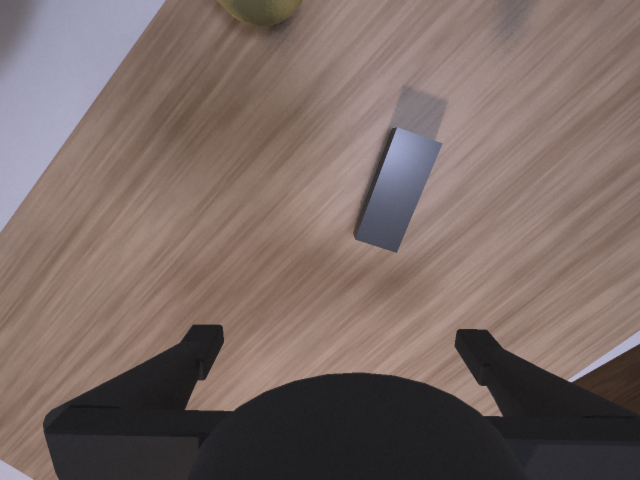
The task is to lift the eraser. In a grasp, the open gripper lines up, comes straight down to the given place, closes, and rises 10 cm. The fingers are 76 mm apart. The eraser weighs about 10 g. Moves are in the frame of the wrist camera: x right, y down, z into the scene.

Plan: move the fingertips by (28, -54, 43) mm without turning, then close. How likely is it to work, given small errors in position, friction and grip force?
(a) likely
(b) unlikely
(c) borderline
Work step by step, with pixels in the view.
Open fingertips: (311, 191) and (476, 193)
Their height above the table: 7 mm
Way in: clear.
The fingers overlap it by 4 mm from their tips.
Width at the pads: 23 mm
Once gripped, the pads press on it about 15° from head-on.
Weight: about 10 g
Center of mass: (394, 191), 0 mm horizontally from the middle of where it's gripped
The pads can hold that.
Answer: a

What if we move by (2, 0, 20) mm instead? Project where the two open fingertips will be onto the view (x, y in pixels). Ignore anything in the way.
(243, 319) and (439, 322)

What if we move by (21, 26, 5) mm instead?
(290, 403) and (511, 408)

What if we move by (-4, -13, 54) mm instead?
(246, 276) and (401, 279)

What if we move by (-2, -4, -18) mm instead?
(198, 338) and (475, 343)
